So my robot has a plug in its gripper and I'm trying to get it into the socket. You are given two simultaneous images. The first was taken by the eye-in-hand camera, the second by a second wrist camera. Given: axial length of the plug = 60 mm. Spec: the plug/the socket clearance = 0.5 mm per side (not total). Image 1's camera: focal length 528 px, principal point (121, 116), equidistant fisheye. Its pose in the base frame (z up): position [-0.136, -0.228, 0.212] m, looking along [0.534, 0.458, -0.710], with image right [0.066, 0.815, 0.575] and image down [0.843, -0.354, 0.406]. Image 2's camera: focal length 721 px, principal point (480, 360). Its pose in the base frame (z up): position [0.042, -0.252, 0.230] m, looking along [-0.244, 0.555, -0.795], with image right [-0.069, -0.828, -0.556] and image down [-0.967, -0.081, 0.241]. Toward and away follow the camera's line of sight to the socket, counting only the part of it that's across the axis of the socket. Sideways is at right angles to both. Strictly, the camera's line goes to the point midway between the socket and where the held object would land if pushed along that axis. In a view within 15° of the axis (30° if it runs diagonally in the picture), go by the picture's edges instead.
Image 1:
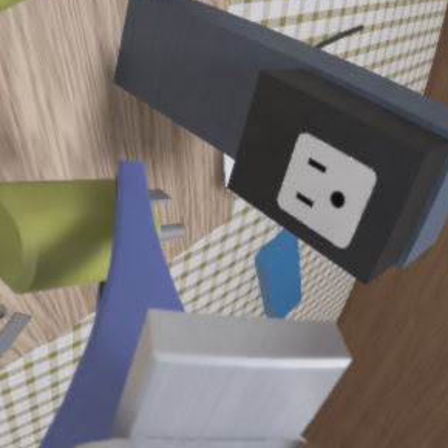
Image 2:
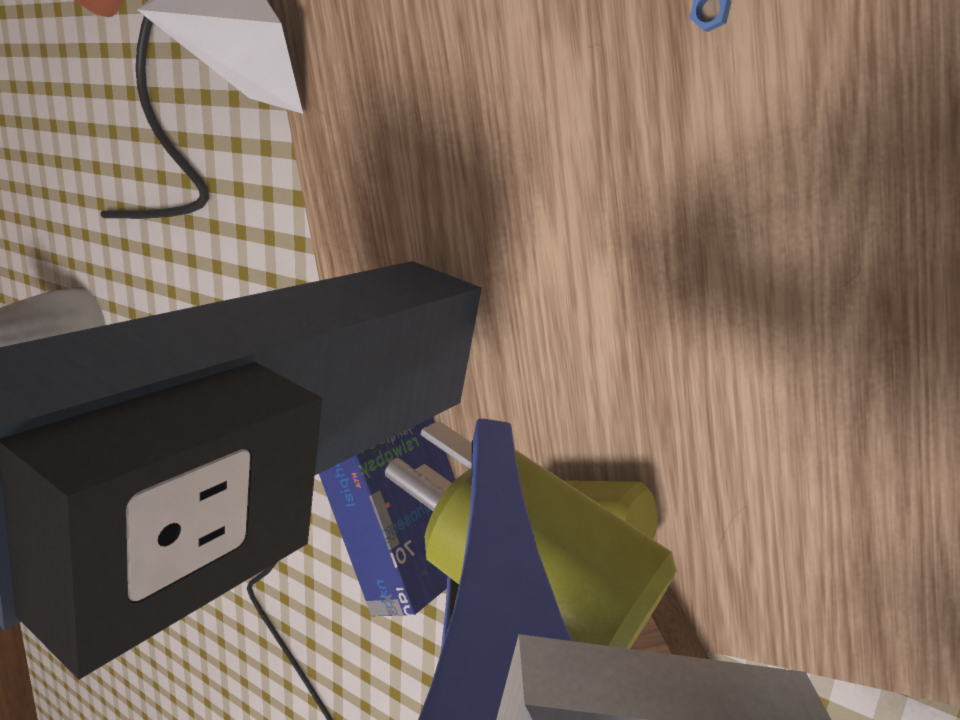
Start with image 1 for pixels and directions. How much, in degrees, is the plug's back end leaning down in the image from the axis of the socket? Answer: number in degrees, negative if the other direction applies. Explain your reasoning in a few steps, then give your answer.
Tip at (169, 220)
50 mm back along its center line: (33, 234)
If it were straight, that would be at (30, 257)
The difference has a component of 20.9 px up in the image
At about 3.72 px/mm, that's 20.9 / 3.72 = 5.6 mm
Its back end leans asin(5.6 / 50) = 6° that way, so its tip points down in the image
Final answer: -6
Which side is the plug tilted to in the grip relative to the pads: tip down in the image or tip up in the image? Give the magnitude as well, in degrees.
down, 8°
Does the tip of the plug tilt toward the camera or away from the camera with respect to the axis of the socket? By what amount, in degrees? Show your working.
If it were straight, the plug would be seen about 51° from end-on
It's seen about 46° from end-on
Its back end leans 51 - 46 = 5° toward the camera, so its tip points away from the camera
Final answer: away, 5°
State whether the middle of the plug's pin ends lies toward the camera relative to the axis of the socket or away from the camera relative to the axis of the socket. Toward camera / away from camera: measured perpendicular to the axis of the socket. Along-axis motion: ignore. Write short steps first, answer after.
Image 1: tip at (169, 220), socket at (323, 190)
Image 2: tip at (407, 456), socket at (193, 523)
Let g be the gap along the axis, d the offset away from image 1's camera, and s the offset downward in image 1
s ≈ -6.5 mm
In image 1 it looks 48.9 mm out along the axis: 0.56 g + 0.83 d + 0.03 s = 48.9
In image 2 it looks 26.8 mm out along the axis: 0.77 g - 0.08 d - 0.63 s = 26.8
Solving: g = 33.3 mm, d = 36.7 mm
Final answer: away
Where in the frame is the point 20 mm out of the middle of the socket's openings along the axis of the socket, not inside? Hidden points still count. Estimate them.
(287, 204)
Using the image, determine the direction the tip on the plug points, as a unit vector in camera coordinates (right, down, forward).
[0.77, 0.04, 0.63]
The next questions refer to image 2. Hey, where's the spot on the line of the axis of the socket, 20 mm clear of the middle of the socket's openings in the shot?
(252, 567)
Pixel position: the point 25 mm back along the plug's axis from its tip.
(496, 519)
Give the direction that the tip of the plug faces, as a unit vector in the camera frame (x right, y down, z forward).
[-0.79, -0.48, 0.39]
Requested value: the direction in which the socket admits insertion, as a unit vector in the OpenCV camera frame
[-0.81, -0.36, 0.46]
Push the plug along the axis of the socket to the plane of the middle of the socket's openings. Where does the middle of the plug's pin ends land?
(303, 399)
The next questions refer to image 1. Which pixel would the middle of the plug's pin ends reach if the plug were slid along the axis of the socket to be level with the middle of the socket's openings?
(237, 199)
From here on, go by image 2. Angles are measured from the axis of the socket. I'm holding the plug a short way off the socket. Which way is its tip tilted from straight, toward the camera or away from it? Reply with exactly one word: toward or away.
toward
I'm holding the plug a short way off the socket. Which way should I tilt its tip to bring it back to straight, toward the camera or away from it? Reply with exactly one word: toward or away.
away
